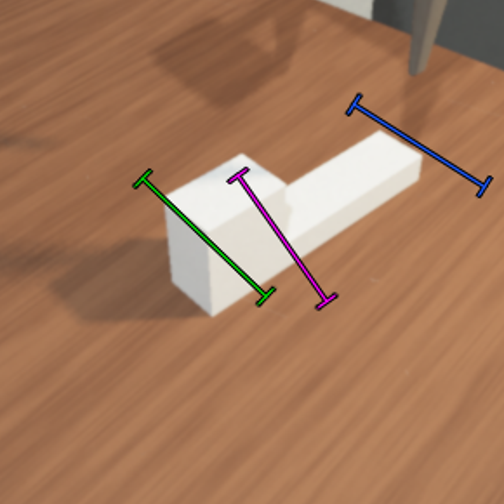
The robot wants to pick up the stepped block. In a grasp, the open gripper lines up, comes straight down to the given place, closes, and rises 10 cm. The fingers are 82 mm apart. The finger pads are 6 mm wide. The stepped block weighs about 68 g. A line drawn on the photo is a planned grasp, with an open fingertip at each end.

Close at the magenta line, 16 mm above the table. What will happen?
A finger catches its edge, and pushes it aside.
